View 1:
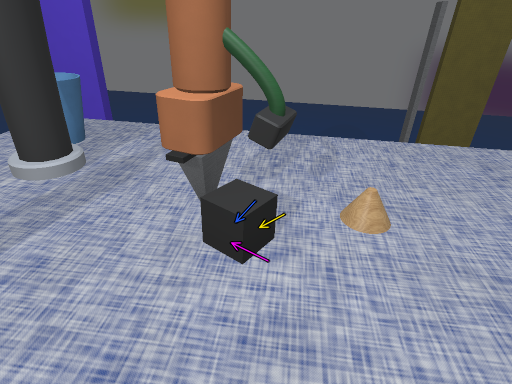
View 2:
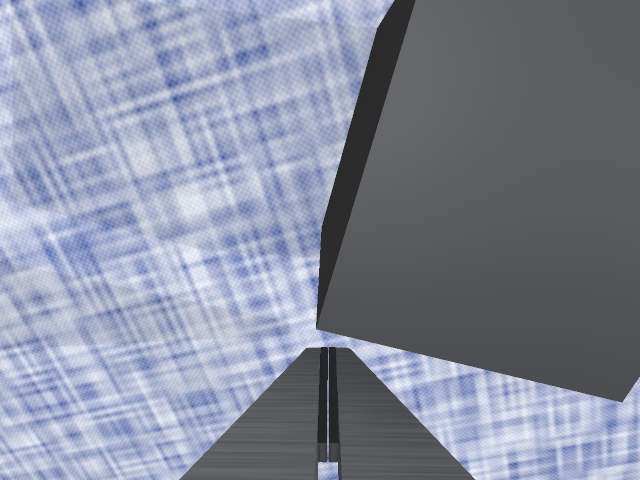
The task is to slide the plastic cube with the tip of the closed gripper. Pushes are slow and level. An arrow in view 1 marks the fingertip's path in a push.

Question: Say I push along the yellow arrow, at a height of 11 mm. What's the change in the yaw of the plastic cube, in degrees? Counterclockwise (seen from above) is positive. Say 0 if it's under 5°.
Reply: -22
